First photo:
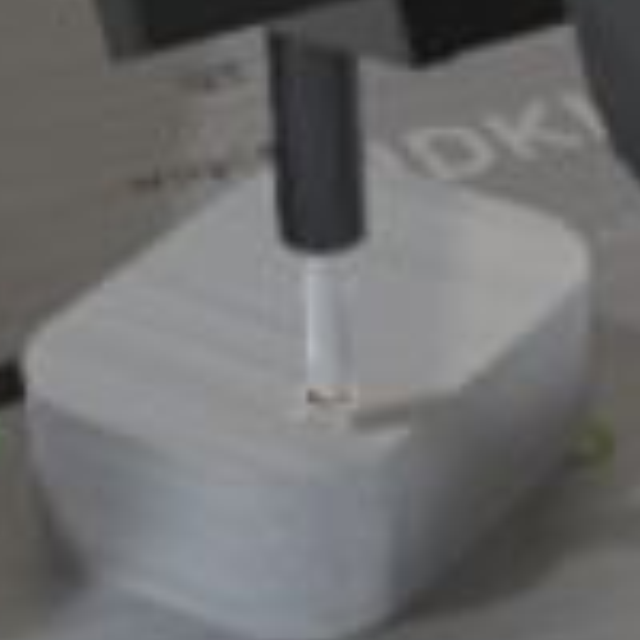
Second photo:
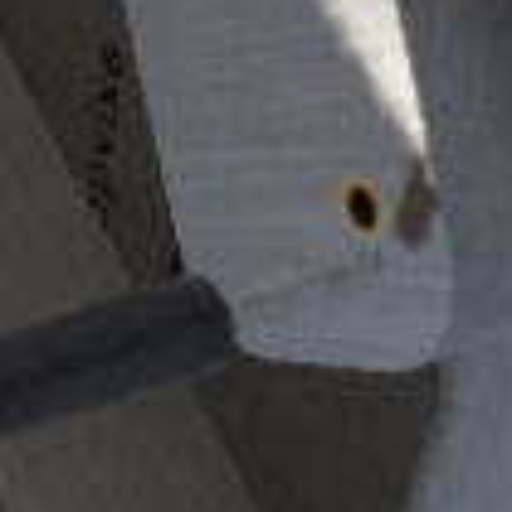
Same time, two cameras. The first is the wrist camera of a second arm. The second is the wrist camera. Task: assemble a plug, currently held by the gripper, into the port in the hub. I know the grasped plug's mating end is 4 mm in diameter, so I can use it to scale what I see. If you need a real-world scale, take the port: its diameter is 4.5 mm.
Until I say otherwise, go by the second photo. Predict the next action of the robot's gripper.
Shift the plug 5.3 mm up in the image and 2.8 mm away from the camera. Then guide it straight in.
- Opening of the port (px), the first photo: (328, 393)
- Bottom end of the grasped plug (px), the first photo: (331, 393)
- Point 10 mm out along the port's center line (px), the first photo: (324, 306)
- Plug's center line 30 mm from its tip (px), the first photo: (317, 118)
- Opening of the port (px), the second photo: (362, 207)
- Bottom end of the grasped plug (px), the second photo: (367, 267)
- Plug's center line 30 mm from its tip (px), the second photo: (89, 359)
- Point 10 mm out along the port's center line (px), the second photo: (277, 234)
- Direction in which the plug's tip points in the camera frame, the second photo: [0.88, -0.22, 0.43]
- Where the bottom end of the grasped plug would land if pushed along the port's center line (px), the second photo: (400, 257)
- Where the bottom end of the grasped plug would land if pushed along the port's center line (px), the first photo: (333, 427)
